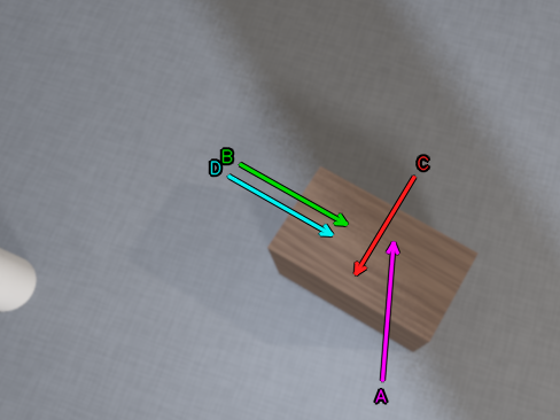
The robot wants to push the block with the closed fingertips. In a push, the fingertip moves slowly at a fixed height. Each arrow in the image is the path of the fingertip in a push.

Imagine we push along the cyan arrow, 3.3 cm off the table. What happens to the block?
It slides along with almost no turn.
